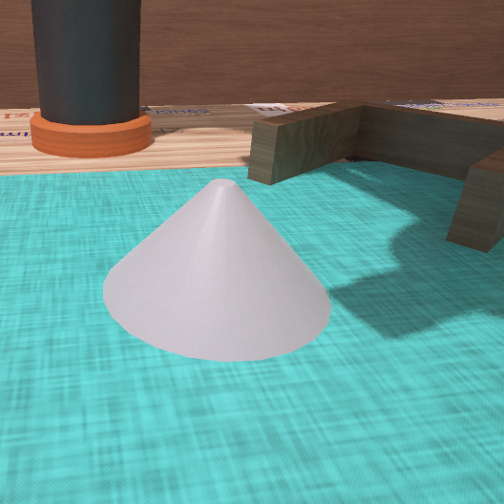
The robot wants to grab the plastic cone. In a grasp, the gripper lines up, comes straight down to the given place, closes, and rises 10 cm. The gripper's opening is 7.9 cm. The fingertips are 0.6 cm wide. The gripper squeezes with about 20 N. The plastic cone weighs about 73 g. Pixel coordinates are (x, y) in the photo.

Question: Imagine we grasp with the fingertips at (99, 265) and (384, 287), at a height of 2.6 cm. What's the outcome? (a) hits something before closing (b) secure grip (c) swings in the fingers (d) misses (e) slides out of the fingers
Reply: d
